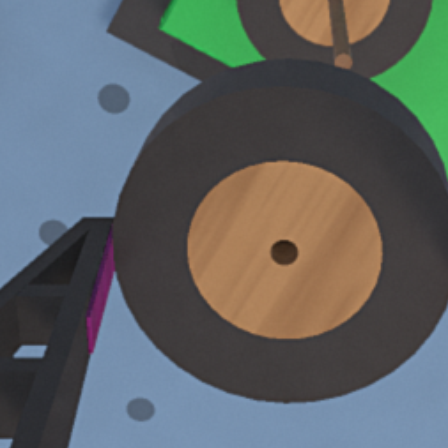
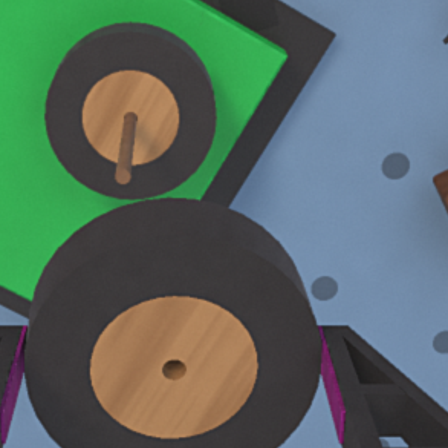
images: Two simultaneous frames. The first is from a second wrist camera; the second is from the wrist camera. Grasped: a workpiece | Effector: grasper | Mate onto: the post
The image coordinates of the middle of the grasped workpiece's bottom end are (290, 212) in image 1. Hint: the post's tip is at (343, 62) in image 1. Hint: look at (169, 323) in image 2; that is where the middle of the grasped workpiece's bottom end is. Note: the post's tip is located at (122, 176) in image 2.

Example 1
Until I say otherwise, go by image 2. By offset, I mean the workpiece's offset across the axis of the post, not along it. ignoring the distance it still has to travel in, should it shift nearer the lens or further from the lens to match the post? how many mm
nearer the lens, 1.1 mm
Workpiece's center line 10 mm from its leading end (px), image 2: (172, 355)
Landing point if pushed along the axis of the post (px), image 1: (289, 53)
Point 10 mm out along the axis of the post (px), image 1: (345, 79)
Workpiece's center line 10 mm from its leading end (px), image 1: (286, 240)
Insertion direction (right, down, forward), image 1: [0.00, -0.41, 0.91]
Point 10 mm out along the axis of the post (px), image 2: (120, 191)
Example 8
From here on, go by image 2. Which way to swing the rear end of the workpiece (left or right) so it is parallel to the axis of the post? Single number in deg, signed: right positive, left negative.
-3
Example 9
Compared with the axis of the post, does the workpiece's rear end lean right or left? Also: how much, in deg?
Right, 3°
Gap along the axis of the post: 70.1 mm
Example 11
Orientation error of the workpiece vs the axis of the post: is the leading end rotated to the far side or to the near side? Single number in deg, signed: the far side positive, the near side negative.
-4
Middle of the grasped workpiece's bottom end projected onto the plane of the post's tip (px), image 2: (170, 184)
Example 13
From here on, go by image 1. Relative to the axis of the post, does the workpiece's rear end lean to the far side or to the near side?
Near side
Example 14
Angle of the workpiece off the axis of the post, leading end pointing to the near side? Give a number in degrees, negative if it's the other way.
-4
